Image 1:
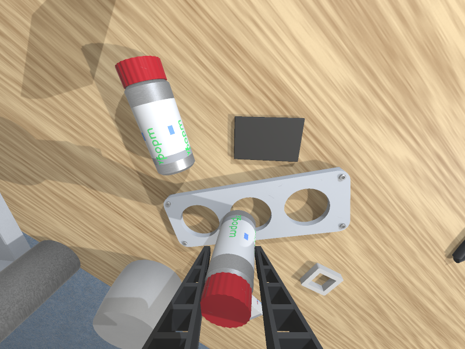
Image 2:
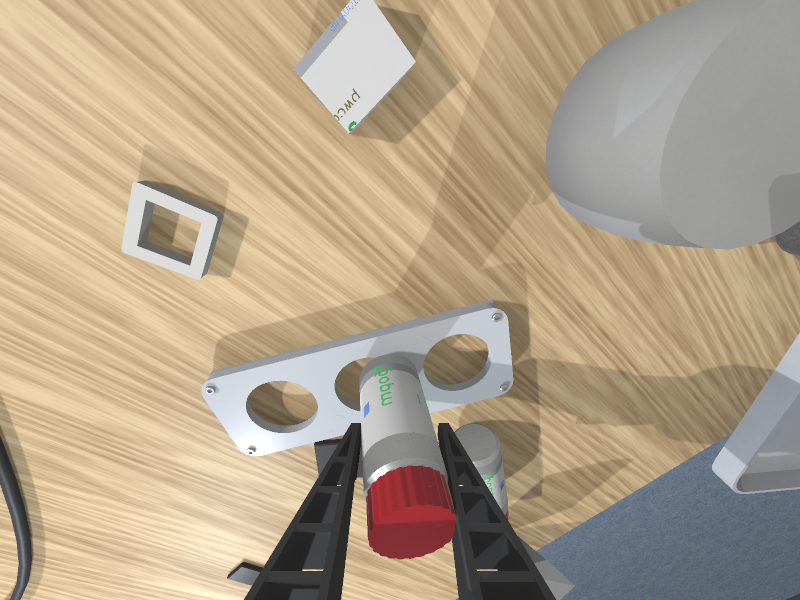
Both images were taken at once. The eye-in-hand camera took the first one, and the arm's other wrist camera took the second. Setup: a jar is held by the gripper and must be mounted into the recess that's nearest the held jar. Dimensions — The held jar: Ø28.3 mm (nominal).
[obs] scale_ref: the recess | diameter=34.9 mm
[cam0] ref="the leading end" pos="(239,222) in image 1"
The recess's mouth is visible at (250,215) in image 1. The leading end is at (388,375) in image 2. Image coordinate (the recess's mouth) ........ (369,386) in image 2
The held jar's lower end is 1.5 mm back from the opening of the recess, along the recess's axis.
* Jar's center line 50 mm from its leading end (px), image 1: (230,274)
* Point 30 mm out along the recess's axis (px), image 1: (249,241)
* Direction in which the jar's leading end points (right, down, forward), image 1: [0.14, -0.40, 0.91]
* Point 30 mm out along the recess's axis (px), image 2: (371,434)
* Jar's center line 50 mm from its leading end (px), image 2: (403,467)
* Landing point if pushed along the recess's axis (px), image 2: (388,373)
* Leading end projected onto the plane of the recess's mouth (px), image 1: (239,221)
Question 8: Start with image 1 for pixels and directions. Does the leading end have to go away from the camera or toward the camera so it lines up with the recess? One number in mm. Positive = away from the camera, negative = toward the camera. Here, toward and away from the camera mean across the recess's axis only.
-7.3
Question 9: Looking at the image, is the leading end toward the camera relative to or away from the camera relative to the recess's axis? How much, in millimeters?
Away, 7.3 mm
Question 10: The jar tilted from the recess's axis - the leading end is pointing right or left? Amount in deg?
Right, 2 deg
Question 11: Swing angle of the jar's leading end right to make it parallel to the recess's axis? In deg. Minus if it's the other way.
-2
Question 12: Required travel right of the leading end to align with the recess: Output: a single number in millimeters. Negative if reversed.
+9.1
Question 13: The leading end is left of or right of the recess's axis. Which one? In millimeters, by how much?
Left, 9.1 mm
